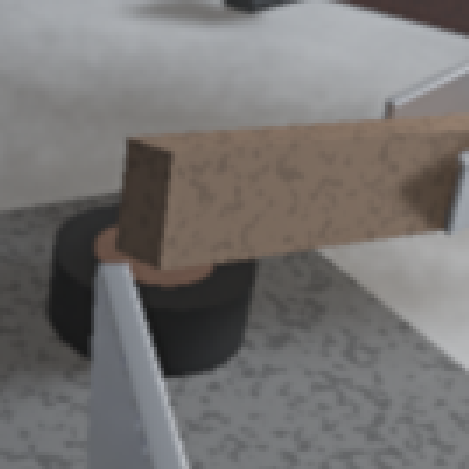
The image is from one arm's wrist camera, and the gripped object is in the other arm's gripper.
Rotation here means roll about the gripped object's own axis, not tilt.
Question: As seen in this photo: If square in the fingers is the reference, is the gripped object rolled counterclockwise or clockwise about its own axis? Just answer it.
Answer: Counterclockwise
